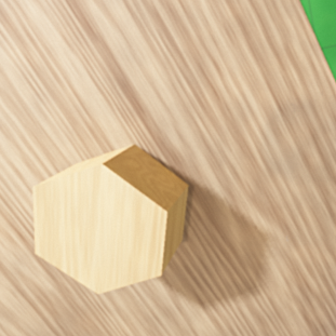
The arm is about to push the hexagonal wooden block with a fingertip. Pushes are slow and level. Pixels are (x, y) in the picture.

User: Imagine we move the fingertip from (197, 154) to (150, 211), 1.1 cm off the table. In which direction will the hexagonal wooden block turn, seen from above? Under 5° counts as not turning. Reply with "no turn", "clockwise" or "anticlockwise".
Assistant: clockwise

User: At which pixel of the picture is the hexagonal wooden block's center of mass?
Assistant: (116, 217)

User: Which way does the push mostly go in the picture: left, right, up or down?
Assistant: down
